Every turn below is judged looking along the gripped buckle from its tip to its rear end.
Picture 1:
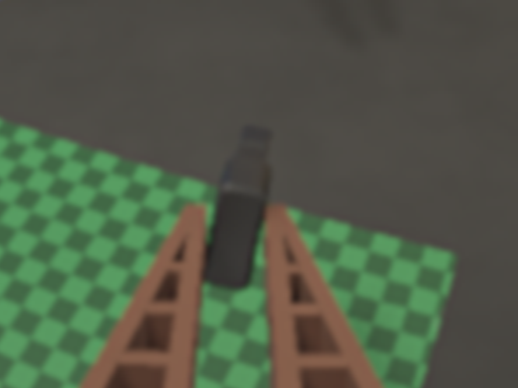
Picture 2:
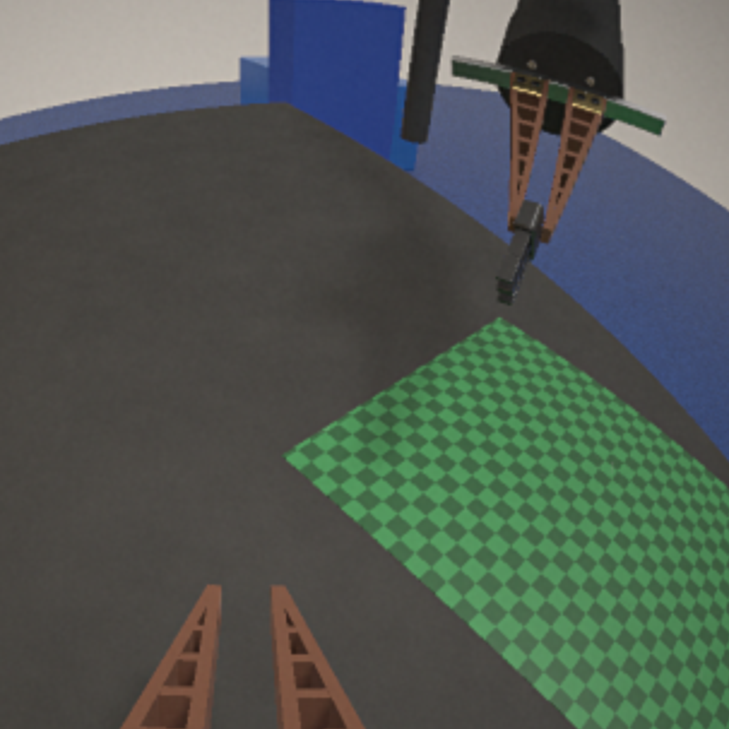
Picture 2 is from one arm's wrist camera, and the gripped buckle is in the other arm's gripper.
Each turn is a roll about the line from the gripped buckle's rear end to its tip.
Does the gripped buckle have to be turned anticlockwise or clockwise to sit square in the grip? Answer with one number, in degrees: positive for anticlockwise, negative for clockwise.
-9
